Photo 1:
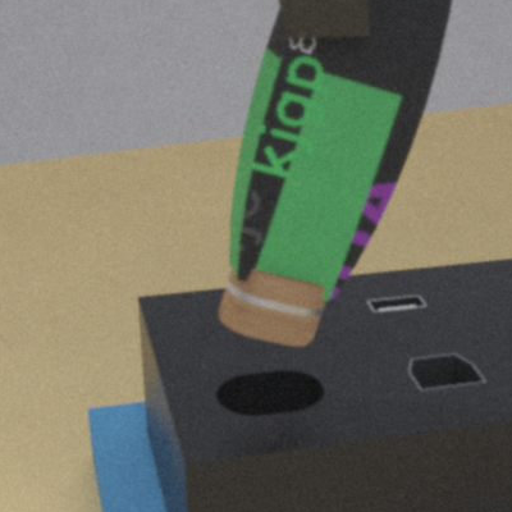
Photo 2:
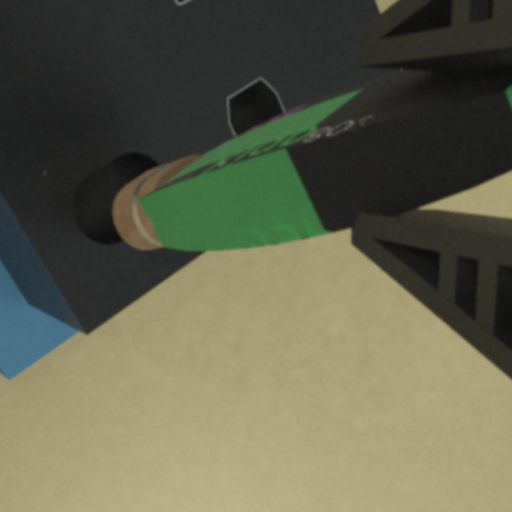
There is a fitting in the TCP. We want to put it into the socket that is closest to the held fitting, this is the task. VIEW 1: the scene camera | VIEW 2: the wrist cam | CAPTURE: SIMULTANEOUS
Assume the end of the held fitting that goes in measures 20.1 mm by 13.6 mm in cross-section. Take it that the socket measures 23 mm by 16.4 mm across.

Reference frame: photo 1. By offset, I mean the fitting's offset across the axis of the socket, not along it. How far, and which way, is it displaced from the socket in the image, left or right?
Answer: 1.1 mm left

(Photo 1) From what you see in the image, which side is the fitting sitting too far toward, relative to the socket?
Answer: The left

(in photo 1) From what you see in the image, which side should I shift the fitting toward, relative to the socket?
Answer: The right

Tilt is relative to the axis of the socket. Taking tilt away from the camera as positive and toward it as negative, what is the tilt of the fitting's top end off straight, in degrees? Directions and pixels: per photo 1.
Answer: +10.1°

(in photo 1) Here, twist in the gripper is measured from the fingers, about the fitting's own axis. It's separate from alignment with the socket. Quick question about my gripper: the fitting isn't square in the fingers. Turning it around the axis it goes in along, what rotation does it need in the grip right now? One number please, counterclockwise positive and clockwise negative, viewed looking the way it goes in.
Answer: -25.0°

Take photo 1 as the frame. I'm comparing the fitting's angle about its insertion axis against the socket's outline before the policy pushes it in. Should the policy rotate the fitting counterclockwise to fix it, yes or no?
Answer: Yes.

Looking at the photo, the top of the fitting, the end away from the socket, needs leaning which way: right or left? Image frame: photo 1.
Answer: left

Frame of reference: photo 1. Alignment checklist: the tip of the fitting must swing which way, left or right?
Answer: right

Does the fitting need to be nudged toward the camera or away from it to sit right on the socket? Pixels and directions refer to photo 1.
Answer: Away from it

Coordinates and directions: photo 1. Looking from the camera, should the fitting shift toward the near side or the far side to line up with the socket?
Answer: Far side

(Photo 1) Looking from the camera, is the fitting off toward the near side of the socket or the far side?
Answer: Near side
